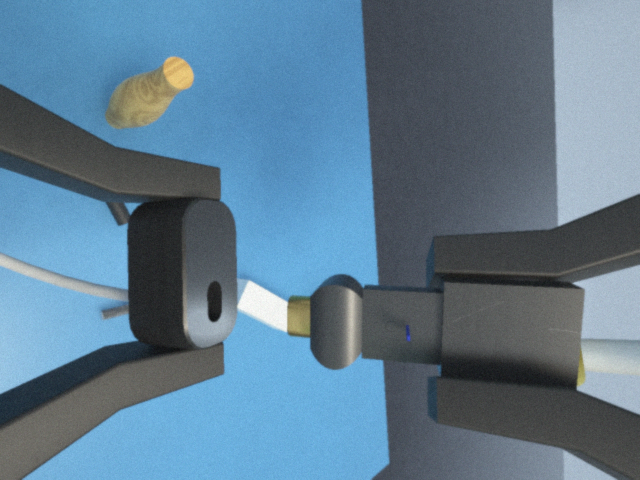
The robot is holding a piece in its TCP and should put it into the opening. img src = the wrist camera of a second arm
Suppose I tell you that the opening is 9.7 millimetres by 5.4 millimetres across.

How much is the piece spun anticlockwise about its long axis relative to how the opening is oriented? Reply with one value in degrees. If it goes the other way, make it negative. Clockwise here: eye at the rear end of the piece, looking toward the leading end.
5
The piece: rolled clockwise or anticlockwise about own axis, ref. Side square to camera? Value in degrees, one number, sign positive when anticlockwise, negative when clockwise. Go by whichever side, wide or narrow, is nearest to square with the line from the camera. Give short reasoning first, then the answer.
Across its leading end, its midline runs from x=290, y=296 to x=290, y=334
Square to the camera, that would run from x=291, y=295 to x=288, y=335
So it's rolled about 18° anticlockwise
=> 18
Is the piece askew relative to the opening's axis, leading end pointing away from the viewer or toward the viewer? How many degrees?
toward, 11°
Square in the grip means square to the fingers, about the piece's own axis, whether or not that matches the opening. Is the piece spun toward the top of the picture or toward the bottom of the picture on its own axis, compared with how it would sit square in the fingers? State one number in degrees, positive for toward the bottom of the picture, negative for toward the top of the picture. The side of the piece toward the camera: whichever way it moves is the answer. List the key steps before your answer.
Across its leading end, its midline runs from x=290, y=296 to x=290, y=334
Square in the fingers, that would run from x=292, y=296 to x=287, y=335
So it's rolled about 26° toward the bottom of the picture
=> 26
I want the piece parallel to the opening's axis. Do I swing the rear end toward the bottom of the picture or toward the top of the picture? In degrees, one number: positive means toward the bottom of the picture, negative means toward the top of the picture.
-1
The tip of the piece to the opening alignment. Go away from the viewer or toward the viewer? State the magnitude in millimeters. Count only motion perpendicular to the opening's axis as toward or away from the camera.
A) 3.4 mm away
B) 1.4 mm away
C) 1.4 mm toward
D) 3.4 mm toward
D
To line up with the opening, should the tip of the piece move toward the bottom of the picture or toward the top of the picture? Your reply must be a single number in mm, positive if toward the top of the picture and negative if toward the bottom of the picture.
2.2
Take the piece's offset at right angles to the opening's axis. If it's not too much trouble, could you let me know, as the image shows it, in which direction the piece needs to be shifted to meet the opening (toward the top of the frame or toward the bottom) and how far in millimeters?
Toward the top of the frame, 2.2 mm
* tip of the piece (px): x=290, y=315
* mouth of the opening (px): x=214, y=301
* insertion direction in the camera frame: [-0.93, 0.02, 0.37]
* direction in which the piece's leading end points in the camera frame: [-0.98, -0.03, 0.19]
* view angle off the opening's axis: 53°
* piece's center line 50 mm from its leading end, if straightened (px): x=549, y=331
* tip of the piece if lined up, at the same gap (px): x=283, y=305
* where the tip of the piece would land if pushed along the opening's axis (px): x=222, y=311
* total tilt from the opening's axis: 11°
